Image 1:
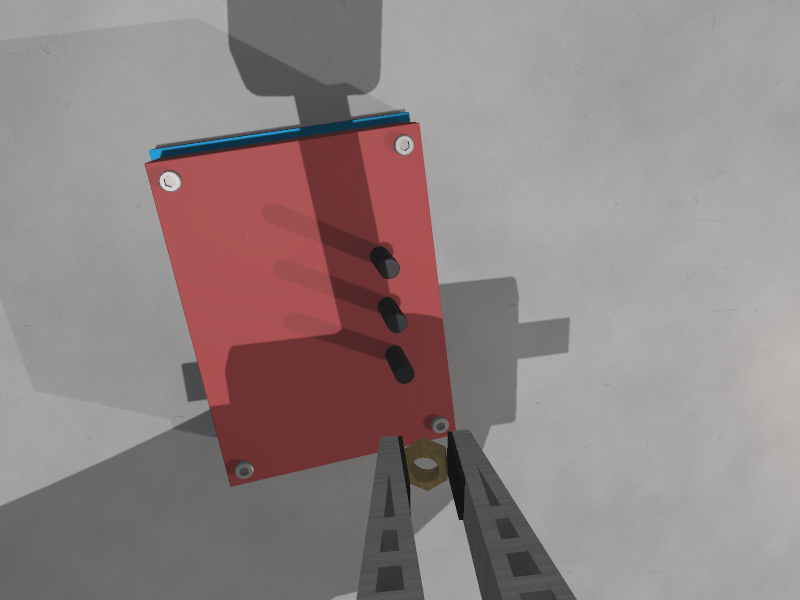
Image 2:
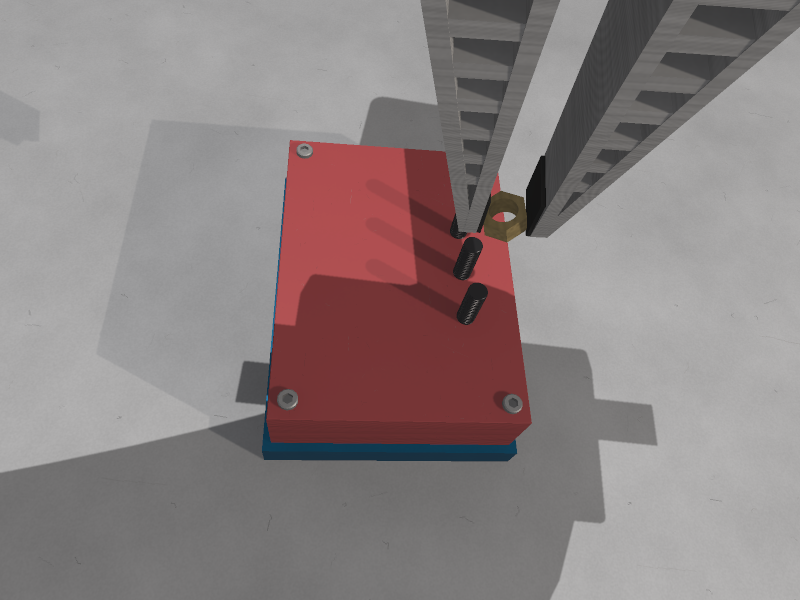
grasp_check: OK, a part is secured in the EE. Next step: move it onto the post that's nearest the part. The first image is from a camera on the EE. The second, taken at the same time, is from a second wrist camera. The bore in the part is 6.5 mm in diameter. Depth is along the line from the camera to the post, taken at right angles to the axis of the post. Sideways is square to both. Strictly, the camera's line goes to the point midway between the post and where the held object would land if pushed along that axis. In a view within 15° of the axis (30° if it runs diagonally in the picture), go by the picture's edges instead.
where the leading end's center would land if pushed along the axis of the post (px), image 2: (467, 300)
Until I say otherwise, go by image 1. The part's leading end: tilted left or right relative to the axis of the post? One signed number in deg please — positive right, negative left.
17.5
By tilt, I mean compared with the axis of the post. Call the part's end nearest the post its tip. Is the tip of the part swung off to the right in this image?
Yes.
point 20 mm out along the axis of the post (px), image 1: (421, 406)
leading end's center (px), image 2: (504, 223)
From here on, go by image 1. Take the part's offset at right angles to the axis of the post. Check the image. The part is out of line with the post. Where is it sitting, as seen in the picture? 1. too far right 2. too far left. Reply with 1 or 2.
2
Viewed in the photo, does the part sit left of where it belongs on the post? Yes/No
Yes
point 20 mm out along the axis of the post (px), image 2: (497, 252)
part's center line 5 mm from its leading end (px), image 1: (424, 470)
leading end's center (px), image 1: (426, 457)
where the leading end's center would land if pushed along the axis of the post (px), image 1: (394, 388)
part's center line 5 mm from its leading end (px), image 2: (503, 210)
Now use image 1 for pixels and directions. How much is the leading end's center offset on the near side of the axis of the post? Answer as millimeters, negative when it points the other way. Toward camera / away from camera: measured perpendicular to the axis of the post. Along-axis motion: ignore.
-2
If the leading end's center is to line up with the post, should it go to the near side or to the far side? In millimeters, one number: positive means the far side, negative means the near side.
-2
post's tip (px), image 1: (405, 375)
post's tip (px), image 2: (478, 290)
